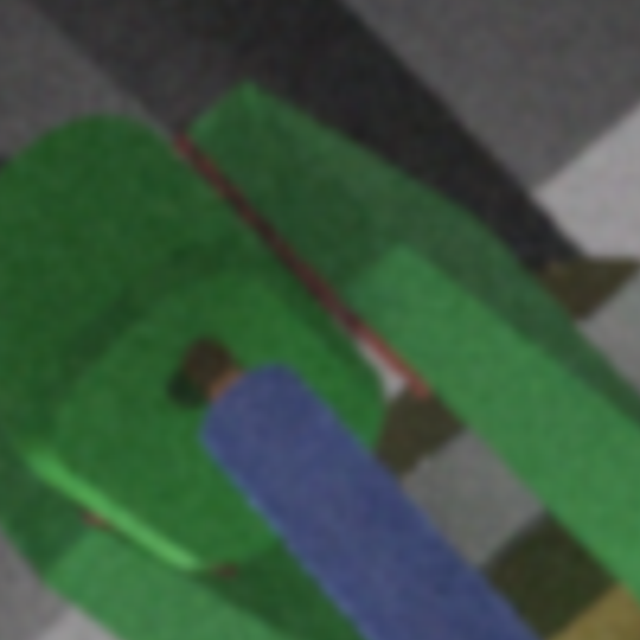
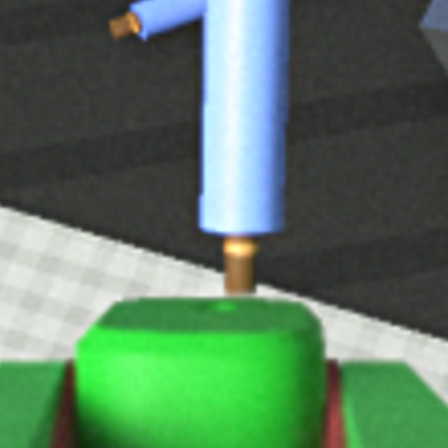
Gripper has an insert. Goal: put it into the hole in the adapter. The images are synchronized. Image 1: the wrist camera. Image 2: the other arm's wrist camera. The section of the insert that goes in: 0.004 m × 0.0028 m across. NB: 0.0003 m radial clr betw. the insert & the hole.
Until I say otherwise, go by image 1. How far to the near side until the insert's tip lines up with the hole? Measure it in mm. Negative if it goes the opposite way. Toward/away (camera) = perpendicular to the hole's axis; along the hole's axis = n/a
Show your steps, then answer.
Image 1: tip at (203, 356), hole at (193, 385)
Image 2: tip at (240, 292), hole at (217, 306)
Let g be the gap along the axis, d the offset away from image 1's camera, and s the offset to the right in image 1
s ≈ 1.6 mm
In image 1 it looks -1.0 mm out along the axis: 0.76 g + 0.65 d - 0.01 s = -1.0
In image 2 it looks 1.2 mm out along the axis: 0.99 g - 0.11 d - 0.02 s = 1.2
Solving: g = 1.0 mm, d = -2.6 mm
Answer: -2.6
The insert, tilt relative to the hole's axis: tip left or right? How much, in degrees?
2° left
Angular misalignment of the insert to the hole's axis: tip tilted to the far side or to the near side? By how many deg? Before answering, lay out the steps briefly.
Tip at (203, 356)
20 mm back along its center line: (387, 565)
If it were straight, that would be at (374, 565)
The difference has a component of 9.3 px to the far side
At about 9.56 px/mm, that's 9.3 / 9.56 = 1.0 mm
Its tail end leans asin(1.0 / 20) = 3° that way, so its tip points to the near side
Answer: 3° to the near side
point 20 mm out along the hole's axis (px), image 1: (358, 591)
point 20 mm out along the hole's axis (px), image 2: (218, 69)
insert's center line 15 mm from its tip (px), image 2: (245, 118)
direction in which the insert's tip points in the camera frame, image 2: [-0.03, 0.97, 0.25]
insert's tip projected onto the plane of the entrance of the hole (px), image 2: (240, 303)
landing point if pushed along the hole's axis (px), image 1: (196, 347)
